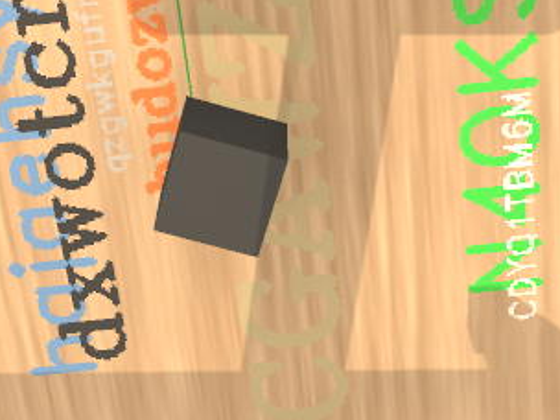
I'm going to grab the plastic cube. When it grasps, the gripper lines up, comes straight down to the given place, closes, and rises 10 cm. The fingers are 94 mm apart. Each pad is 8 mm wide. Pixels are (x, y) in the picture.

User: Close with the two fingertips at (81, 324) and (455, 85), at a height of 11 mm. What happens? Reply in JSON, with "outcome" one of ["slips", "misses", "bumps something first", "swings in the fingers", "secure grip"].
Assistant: {"outcome": "slips"}
